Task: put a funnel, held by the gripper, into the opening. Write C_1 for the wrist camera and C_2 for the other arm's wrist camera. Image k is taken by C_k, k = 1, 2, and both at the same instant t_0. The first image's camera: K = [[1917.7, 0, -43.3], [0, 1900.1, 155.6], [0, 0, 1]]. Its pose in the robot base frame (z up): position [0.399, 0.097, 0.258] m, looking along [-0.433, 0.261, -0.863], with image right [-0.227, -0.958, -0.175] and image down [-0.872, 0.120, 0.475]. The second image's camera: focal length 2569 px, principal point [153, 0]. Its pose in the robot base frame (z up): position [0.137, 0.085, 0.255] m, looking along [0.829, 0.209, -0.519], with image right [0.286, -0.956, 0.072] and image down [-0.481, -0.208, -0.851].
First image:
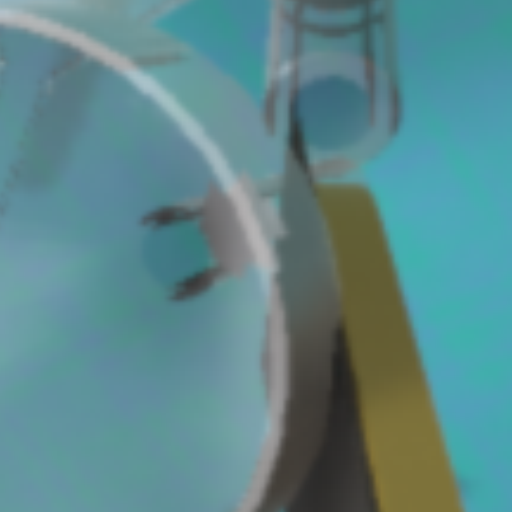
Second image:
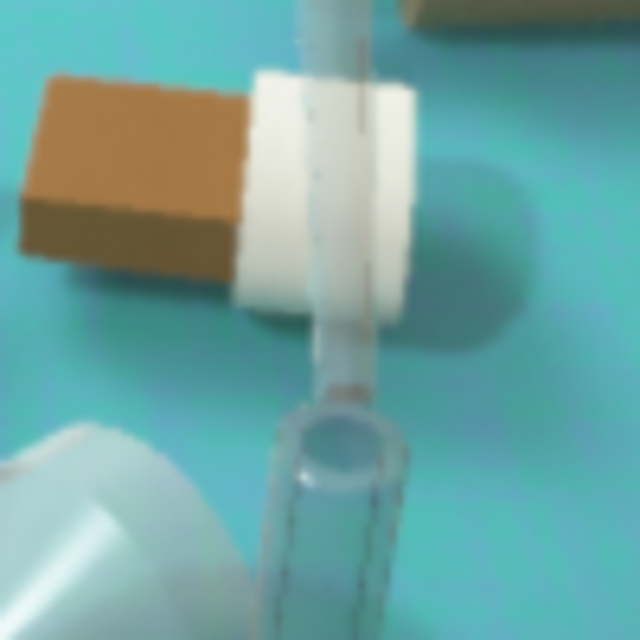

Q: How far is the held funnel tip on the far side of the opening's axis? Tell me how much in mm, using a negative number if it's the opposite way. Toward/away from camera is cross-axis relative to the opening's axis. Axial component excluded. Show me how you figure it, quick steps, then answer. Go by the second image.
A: The second image: leading end at [347, 397], opening at [342, 443]
The first image: leading end at [339, 187], opening at [331, 113]
Let g be the gap along the axis, d the offset away from the second image's camera, and s the offset to the right in the second image
s ≈ -0.2 mm
In the second image it looks 4.1 mm out along the axis: 0.76 g + 0.65 d = 4.1
In the first image it looks 6.6 mm out along the axis: 0.46 g - 0.85 d - 0.25 s = 6.6
Solving: g = 8.2 mm, d = -3.3 mm
So: -3.3
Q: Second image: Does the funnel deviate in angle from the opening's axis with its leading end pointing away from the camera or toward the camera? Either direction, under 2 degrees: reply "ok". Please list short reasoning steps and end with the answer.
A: If it were straight, the funnel would be seen about 50° from end-on
It's seen about 76° from end-on
Its tail end leans 76 - 50 = 26° away from the camera, so its leading end points toward the camera
So: toward
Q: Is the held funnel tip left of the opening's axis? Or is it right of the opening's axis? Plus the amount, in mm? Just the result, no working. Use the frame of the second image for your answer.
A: 0.2 mm left
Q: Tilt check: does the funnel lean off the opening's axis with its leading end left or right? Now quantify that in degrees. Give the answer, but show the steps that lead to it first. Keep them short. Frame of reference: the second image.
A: Leading end at [347, 397]
30 mm back along its center line: [336, 64]
If it were straight, that would be at [387, 119]
The difference has a component of 59.8 px left
At about 11.68 px/mm, that's 59.8 / 11.68 = 5.1 mm
Its tail end leans asin(5.1 / 30) = 10° that way, so its leading end points right
So: 10 degrees right
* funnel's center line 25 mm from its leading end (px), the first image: [246, 224]
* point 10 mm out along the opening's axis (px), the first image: [331, 165]
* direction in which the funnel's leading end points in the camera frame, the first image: [0.46, -0.10, 0.88]
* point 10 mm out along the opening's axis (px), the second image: [354, 359]
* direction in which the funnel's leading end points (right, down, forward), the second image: [0.04, 1.00, 0.09]
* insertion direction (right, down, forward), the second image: [-0.07, 0.85, 0.52]
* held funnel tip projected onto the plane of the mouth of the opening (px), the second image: [337, 466]
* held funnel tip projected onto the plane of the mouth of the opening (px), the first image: [339, 144]
